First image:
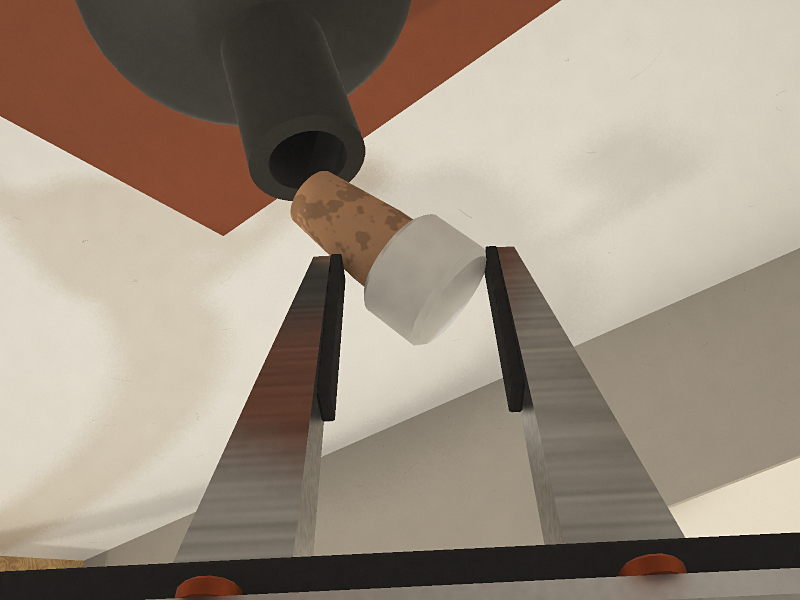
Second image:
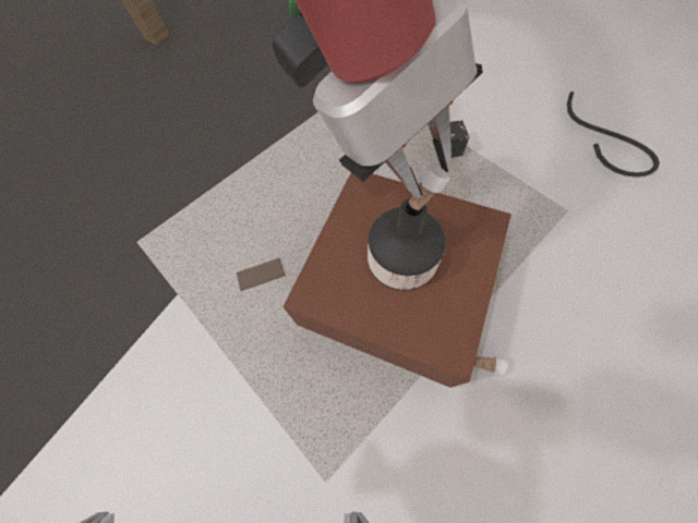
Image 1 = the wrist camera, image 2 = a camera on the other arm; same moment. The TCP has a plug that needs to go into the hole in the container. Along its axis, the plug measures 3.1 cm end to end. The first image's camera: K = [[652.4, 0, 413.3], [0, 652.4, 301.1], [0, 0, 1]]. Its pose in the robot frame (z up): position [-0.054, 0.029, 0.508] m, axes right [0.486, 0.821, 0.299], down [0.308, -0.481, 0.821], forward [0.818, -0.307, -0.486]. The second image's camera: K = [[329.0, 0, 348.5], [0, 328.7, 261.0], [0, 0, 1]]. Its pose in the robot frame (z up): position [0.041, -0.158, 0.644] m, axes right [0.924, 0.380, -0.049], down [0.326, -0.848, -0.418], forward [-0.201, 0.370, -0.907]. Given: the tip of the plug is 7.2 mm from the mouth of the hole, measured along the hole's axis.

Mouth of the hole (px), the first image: (308, 161)
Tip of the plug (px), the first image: (312, 197)
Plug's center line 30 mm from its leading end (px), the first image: (450, 298)
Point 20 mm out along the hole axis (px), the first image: (336, 251)
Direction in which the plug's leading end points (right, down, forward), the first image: [-0.76, -0.57, 0.30]
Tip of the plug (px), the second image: (414, 205)
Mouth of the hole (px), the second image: (413, 208)
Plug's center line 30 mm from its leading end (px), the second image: (438, 172)
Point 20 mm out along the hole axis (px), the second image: (417, 193)
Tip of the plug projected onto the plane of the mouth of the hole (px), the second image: (413, 210)
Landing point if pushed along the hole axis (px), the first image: (303, 166)
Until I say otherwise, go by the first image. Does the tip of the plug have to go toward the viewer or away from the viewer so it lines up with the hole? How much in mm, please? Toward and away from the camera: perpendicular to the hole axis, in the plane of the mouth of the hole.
Toward, 1 mm
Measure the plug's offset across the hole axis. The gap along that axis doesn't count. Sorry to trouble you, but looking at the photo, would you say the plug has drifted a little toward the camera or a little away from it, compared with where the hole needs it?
away
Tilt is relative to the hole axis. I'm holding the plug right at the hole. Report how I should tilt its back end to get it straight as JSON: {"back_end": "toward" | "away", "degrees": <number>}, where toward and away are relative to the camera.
{"back_end": "toward", "degrees": 4.7}
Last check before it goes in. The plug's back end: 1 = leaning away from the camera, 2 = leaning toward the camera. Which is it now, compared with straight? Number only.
1
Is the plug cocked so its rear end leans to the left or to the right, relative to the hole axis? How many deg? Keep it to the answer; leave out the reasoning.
Right, 32.2 deg
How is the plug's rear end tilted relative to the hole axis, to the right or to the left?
Right
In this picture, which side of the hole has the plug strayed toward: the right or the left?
It has strayed toward the left.
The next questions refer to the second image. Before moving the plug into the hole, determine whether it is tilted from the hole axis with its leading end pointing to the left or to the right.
Left
